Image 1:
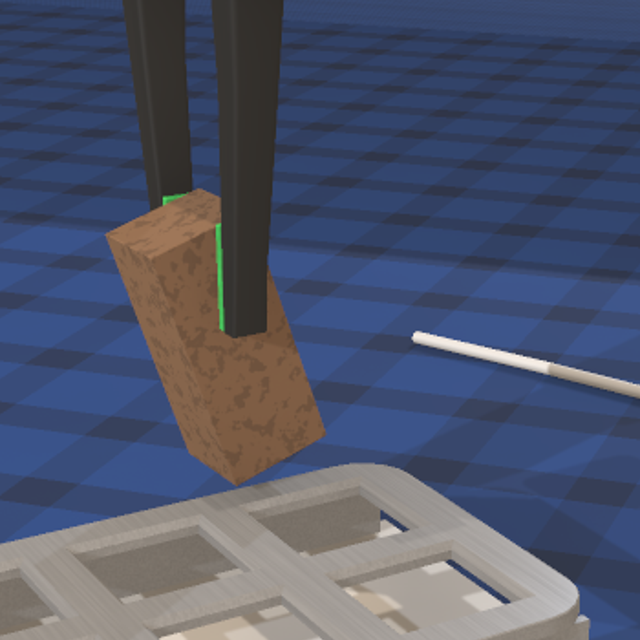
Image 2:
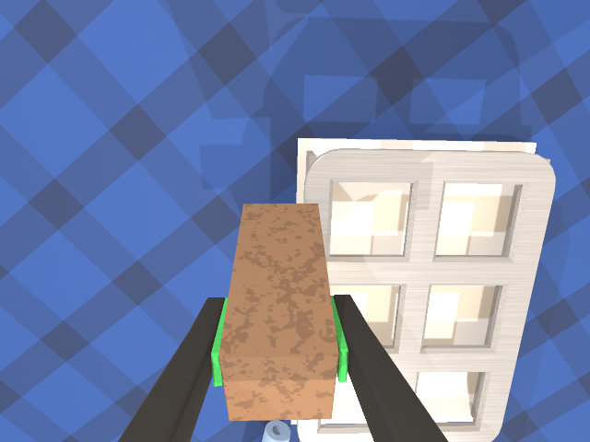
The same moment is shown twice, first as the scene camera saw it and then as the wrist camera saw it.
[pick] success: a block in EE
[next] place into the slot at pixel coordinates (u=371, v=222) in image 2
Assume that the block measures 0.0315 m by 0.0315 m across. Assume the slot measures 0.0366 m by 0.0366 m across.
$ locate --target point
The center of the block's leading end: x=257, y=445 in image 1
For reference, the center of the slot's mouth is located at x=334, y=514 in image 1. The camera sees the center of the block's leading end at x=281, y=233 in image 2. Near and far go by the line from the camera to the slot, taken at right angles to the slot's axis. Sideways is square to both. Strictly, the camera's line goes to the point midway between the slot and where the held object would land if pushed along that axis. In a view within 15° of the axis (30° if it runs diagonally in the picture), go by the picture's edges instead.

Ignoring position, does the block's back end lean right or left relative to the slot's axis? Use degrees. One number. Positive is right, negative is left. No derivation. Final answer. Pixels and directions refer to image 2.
-7

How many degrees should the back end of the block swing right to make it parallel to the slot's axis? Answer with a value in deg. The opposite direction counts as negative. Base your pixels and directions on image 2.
7

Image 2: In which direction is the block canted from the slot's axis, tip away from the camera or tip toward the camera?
toward

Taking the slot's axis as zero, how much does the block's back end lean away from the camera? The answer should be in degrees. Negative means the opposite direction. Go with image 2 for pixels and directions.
16

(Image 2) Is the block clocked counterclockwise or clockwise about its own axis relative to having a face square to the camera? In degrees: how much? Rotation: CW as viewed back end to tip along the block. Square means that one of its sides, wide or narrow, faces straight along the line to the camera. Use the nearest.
1° counterclockwise

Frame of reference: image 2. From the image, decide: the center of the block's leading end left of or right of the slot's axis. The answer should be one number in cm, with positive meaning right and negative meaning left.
-3.98
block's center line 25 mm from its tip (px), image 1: x=231, y=373
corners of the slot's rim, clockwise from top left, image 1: x=247, y=506, x=359, y=479, x=422, y=523, x=306, y=553
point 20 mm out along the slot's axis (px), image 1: x=332, y=449
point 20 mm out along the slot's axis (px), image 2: x=382, y=236
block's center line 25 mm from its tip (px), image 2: x=280, y=271
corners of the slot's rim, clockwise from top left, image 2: x=334, y=182, x=414, y=183, x=405, y=258, x=330, y=258
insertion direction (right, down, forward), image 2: [-0.04, -0.29, 0.96]
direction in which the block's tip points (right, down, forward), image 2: [-0.02, -0.56, 0.83]
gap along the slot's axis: 0.75 cm
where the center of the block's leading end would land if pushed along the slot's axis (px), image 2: x=281, y=227
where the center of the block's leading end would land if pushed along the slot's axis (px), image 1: x=258, y=468
